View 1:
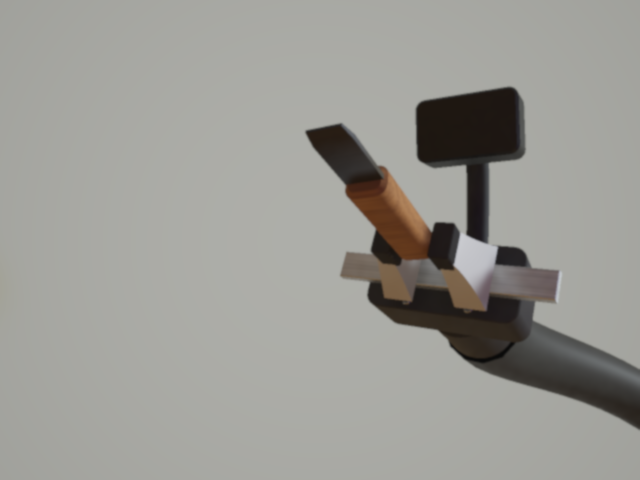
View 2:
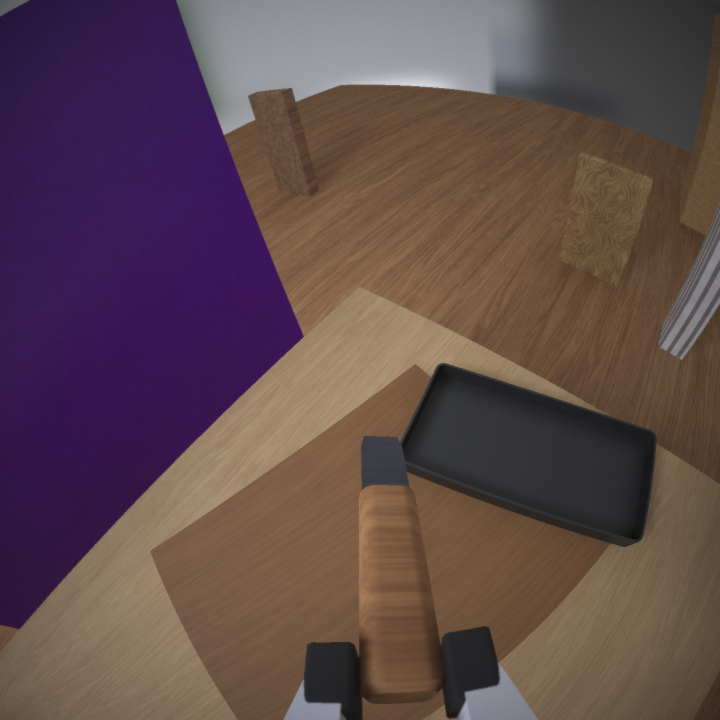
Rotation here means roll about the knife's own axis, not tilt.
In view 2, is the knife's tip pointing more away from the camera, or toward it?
away
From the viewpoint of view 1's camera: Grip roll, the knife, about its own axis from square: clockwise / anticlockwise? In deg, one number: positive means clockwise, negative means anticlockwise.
-10
